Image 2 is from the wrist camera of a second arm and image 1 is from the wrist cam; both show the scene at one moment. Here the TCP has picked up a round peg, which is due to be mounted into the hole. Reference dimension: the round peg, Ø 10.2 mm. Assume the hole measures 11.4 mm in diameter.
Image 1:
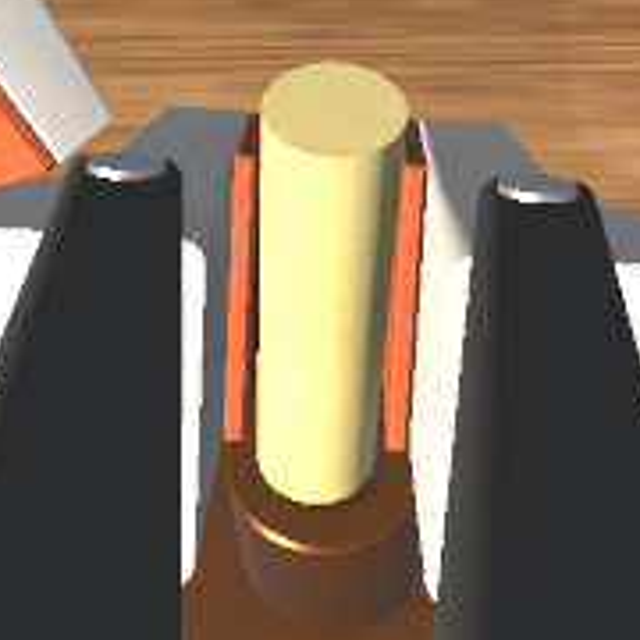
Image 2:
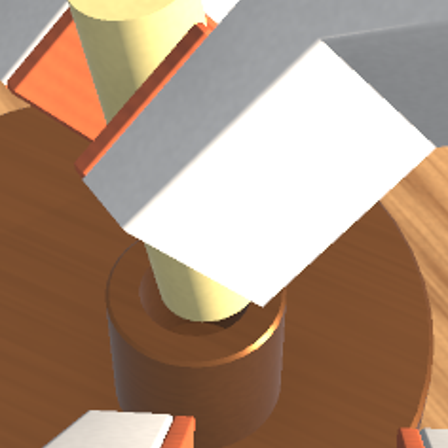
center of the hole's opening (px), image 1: (327, 452)
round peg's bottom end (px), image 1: (315, 453)
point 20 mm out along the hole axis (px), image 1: (315, 325)
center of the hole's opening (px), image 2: (195, 290)
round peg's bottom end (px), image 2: (209, 280)
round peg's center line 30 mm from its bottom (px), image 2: (151, 62)
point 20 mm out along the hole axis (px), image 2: (192, 155)
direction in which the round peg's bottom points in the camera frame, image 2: [0.13, 0.54, 0.83]
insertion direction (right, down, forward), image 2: [-0.02, 0.54, 0.84]
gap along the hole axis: 1.9 mm
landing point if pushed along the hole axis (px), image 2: (209, 291)
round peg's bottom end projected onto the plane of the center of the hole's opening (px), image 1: (317, 463)
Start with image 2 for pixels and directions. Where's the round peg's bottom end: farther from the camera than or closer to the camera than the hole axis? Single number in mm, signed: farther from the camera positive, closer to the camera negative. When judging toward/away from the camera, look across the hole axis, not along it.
-0.2
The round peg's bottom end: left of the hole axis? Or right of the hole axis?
right
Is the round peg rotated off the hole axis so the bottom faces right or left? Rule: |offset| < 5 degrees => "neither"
right
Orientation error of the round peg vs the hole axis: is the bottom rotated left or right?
right
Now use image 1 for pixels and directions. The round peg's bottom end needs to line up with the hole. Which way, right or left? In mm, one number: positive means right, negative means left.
1.0
